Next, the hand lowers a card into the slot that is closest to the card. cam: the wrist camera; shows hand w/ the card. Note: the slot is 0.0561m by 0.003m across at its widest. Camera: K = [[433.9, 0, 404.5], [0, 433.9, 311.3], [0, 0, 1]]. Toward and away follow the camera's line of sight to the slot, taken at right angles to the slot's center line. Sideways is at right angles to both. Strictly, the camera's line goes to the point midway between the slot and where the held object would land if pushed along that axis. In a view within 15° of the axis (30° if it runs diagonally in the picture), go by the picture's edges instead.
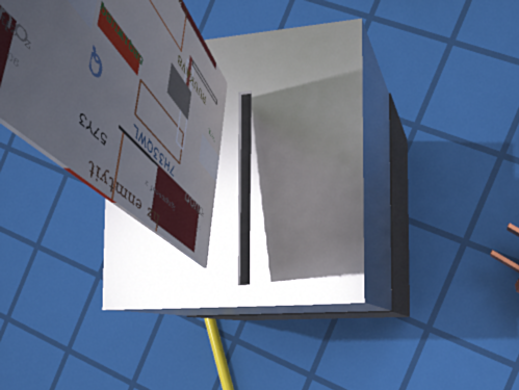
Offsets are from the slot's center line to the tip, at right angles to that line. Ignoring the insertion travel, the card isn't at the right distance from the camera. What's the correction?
Bring it closer to the camera.
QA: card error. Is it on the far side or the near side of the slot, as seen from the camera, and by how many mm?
Far side, 1.5 mm
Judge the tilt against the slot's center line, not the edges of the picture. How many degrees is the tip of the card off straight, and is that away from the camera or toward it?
2°, away from the camera
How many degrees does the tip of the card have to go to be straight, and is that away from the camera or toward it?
2°, toward the camera
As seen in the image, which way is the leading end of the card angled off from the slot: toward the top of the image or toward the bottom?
bottom
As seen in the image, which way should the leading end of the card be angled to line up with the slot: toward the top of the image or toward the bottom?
top
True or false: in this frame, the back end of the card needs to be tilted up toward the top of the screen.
False
